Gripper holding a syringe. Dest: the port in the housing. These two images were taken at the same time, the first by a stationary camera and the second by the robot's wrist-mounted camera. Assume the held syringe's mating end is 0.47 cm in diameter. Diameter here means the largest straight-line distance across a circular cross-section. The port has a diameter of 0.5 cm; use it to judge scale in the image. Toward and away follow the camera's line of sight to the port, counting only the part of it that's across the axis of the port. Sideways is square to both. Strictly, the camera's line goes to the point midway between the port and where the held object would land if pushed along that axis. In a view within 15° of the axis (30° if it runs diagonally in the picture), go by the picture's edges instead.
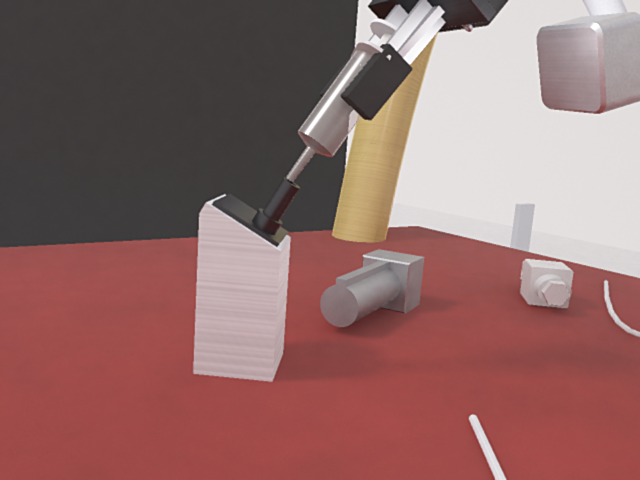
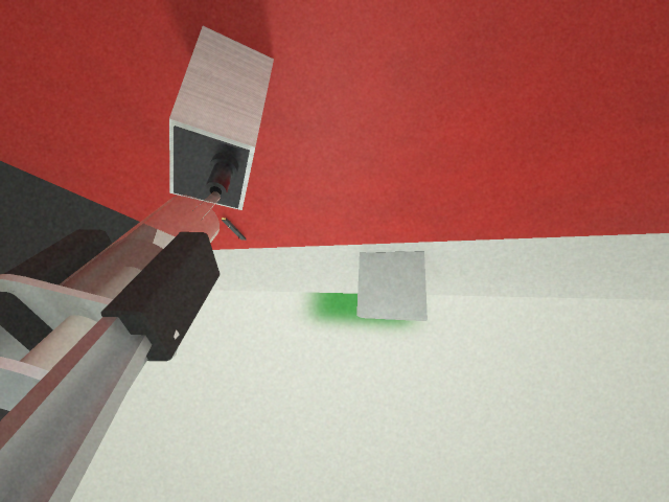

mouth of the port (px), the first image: x=291, y=182
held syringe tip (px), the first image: x=289, y=180
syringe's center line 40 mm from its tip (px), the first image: x=338, y=111
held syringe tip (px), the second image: x=216, y=195
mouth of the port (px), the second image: x=215, y=191
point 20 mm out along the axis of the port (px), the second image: x=205, y=218
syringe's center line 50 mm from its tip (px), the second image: x=142, y=270
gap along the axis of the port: 0.5 mm
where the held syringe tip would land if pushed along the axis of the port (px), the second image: x=216, y=194
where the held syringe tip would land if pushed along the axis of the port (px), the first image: x=288, y=181
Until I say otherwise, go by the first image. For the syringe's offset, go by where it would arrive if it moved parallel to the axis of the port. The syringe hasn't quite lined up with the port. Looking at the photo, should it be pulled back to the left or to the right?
It should be pulled back to the right.
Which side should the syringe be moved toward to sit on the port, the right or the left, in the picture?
right
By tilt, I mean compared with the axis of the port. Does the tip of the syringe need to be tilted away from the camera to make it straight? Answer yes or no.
yes
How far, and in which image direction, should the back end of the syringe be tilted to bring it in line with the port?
3.3° to the left
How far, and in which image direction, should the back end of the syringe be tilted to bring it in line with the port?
3.3° to the left
